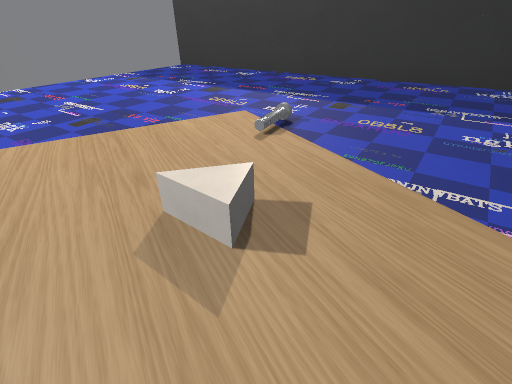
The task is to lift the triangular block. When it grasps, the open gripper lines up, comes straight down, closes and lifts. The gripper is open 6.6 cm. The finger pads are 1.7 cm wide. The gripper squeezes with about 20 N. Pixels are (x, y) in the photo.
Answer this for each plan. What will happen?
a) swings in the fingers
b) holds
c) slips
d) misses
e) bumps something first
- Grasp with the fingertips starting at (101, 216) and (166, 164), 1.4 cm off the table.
d
